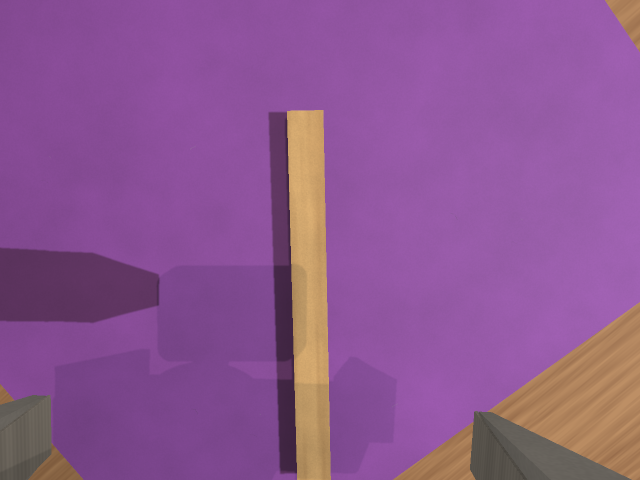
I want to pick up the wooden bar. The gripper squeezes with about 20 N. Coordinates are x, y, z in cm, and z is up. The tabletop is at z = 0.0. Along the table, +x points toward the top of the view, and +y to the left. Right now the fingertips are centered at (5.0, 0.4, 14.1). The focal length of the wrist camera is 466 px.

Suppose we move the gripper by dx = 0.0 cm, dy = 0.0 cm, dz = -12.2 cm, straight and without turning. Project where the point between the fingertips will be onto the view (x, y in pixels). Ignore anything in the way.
(292, 302)

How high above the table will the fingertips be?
1.8 cm

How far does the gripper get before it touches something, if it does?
All the way

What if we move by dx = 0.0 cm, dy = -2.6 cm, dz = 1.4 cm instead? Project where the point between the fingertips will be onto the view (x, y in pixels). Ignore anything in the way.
(390, 470)
